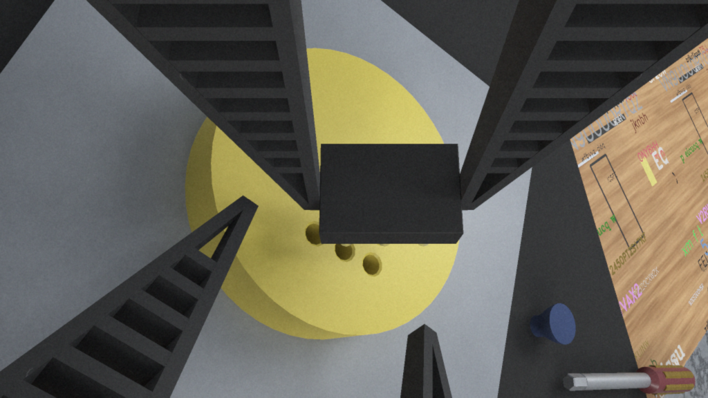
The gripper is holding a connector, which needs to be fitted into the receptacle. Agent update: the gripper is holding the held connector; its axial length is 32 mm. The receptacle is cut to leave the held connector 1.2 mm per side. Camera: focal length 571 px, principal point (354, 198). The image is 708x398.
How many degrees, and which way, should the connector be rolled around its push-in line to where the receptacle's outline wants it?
19° clockwise.

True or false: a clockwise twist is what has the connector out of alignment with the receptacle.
False

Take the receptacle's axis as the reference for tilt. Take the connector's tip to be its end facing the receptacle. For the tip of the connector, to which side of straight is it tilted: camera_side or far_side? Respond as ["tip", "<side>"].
["tip", "far_side"]

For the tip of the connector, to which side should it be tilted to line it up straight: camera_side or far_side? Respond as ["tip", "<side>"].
["tip", "camera_side"]
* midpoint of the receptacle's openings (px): (349, 233)
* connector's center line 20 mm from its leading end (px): (387, 200)
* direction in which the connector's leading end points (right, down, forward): [0.00, 0.31, 0.95]
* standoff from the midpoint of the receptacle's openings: 19.9 mm
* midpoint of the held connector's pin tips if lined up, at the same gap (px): (384, 220)
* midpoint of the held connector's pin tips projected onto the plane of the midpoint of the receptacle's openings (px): (349, 233)
